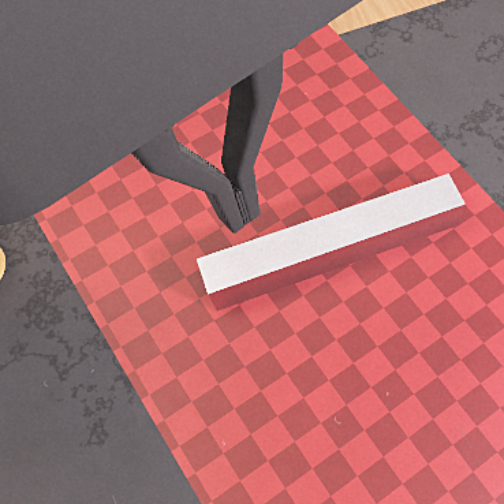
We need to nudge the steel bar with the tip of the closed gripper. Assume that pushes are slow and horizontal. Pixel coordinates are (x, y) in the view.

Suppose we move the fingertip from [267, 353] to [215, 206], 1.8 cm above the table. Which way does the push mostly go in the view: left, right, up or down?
up

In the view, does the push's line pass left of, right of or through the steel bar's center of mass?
Left of it

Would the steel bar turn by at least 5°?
Yes.
